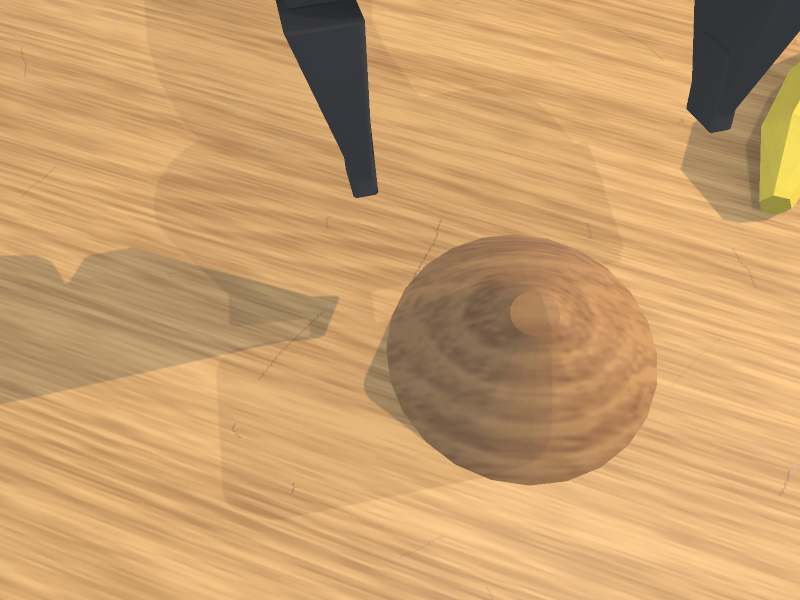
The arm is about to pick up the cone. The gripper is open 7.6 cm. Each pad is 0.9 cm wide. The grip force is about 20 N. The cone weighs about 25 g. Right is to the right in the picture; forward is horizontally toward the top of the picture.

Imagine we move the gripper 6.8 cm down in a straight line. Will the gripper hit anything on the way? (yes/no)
yes
